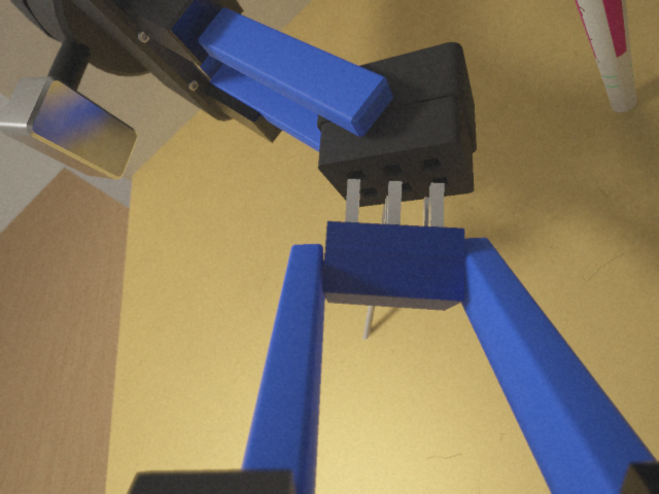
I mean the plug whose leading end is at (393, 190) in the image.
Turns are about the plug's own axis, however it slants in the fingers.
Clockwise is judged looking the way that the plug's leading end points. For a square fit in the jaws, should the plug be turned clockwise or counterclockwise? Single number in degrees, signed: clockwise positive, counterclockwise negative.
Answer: +1
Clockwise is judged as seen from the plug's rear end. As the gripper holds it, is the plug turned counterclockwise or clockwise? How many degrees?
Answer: Counterclockwise, 1°
